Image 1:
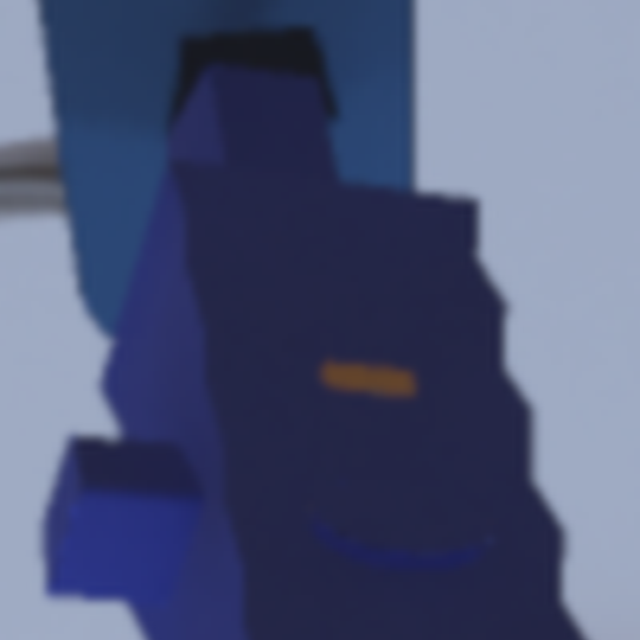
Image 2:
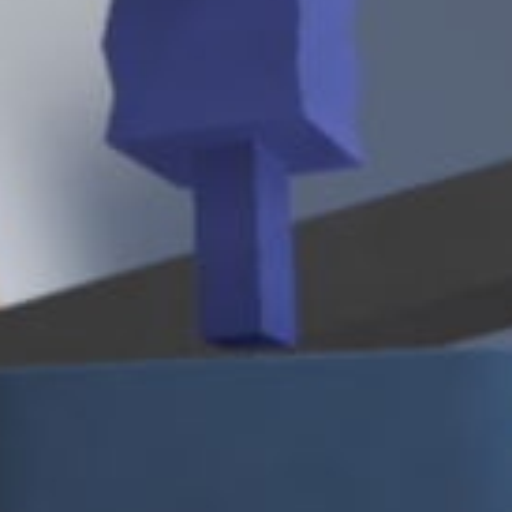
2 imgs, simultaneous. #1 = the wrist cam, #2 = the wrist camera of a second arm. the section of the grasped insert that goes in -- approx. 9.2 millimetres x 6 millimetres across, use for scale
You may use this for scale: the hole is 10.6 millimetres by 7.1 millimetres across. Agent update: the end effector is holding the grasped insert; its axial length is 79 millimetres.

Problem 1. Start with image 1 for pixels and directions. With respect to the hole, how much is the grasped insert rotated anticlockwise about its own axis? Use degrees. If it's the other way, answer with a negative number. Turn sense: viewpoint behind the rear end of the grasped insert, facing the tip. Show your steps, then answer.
Across its tip, its midline runs from (182, 99) to (317, 117)
Matched to the hole, that would run from (180, 116) to (319, 99)
So it's rolled about 18° clockwise
Answer: -18
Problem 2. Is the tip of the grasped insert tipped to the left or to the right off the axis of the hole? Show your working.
Tip at (250, 108)
30 mm back along its center line: (318, 470)
If it were straight, that would be at (288, 471)
The difference has a component of 29.9 px to the right
At about 18.43 px/mm, that's 29.9 / 18.43 = 1.6 mm
Its rear end leans asin(1.6 / 30) = 3° that way, so its tip points to the left
Answer: Left
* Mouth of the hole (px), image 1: (251, 80)
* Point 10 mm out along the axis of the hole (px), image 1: (263, 191)
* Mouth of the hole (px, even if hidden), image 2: (244, 368)
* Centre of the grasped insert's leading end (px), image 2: (245, 342)
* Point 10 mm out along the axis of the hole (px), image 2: (239, 252)
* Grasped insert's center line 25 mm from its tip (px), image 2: (234, 55)
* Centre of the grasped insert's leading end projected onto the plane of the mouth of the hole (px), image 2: (246, 368)
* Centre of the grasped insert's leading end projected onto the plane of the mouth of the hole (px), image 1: (247, 84)
